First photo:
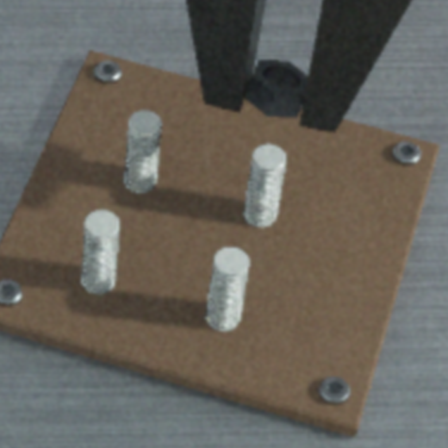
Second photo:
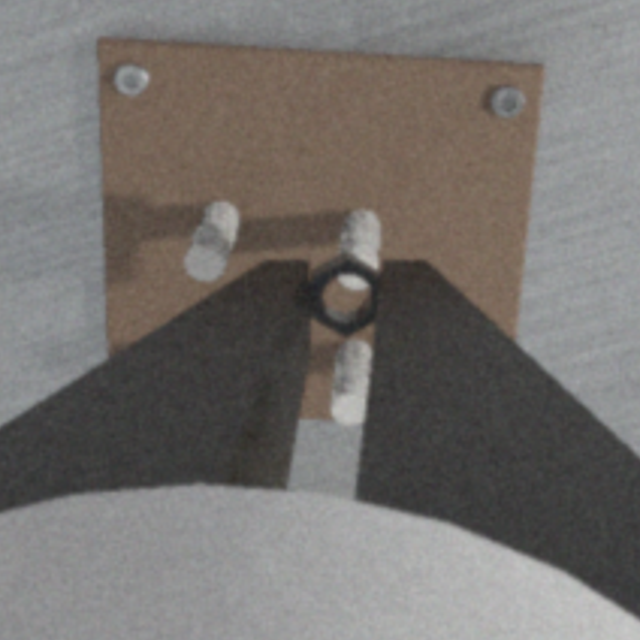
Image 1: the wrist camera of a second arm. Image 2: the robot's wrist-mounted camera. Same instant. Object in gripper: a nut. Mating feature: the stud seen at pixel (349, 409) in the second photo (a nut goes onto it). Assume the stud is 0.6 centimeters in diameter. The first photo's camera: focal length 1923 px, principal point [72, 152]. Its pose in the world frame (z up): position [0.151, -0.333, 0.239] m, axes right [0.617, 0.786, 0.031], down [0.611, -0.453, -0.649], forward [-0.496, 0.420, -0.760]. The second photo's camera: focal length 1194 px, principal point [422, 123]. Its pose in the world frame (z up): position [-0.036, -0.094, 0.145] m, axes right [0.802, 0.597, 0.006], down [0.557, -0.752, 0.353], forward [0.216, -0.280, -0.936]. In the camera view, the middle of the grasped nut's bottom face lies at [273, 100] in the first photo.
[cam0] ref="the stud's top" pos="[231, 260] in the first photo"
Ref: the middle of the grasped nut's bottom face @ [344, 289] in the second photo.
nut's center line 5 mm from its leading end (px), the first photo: [281, 77]
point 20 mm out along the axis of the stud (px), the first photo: [243, 183]
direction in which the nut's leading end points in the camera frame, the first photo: [-0.22, 0.76, 0.61]
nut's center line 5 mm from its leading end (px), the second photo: [347, 298]
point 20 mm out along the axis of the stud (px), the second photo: [342, 491]
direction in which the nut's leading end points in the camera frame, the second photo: [-0.14, -0.13, 0.98]
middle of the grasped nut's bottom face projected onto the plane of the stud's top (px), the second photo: [348, 254]
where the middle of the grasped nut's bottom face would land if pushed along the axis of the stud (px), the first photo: [266, 142]
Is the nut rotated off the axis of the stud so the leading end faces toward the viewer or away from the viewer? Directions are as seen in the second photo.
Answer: away
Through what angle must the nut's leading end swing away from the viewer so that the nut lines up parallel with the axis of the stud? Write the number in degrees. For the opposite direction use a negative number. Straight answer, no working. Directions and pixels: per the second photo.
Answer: -14
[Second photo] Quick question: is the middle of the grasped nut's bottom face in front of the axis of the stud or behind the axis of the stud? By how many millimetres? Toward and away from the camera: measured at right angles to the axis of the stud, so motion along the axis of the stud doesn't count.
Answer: 27.1 mm in front
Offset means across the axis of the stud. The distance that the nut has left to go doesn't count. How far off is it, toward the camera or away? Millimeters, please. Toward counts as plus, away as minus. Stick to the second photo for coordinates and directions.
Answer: +27.1 mm
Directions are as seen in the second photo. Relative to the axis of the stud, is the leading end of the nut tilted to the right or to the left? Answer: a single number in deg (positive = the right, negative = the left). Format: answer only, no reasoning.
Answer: -6
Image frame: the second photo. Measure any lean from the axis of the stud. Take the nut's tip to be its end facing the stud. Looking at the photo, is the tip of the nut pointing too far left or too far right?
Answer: It's pointing too far left.
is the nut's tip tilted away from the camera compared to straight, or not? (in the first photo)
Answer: no
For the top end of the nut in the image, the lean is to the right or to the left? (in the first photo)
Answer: right
